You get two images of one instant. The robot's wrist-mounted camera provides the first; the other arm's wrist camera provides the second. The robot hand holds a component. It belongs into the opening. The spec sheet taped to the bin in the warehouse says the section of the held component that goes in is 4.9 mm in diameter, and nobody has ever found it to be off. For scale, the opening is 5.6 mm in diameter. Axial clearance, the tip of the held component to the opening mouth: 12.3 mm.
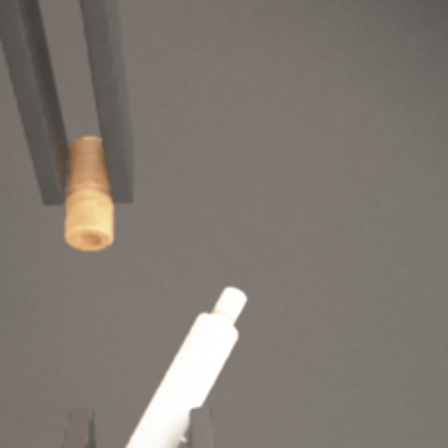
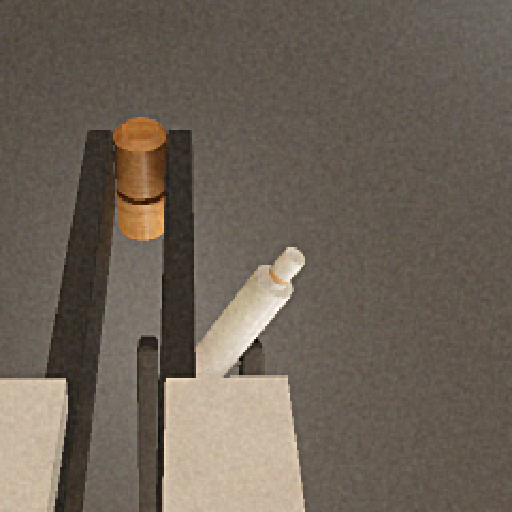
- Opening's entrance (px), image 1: (88, 240)
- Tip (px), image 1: (235, 294)
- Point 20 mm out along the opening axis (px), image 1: (86, 324)
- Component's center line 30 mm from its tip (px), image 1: (171, 412)
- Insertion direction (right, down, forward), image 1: [-0.02, -0.94, 0.34]
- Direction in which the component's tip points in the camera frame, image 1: [0.45, -0.84, 0.31]
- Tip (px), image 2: (295, 255)
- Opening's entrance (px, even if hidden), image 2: (143, 223)
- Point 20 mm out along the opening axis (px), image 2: (146, 292)
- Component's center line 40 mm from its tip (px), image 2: (205, 366)
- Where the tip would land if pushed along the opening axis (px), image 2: (299, 212)
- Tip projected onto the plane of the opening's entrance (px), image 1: (233, 243)
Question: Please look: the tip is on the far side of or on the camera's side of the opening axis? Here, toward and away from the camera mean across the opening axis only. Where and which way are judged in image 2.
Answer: Far side
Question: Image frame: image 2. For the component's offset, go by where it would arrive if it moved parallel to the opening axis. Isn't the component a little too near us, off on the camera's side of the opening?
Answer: No
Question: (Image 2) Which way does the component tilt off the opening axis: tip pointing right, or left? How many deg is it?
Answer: Right, 28°
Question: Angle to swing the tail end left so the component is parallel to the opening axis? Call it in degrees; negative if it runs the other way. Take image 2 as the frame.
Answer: -28
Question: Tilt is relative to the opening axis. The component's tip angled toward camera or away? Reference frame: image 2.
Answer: away
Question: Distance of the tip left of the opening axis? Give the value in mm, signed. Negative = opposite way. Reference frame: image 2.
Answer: -31
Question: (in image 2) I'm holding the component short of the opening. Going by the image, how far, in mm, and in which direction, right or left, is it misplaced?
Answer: 31 mm, right
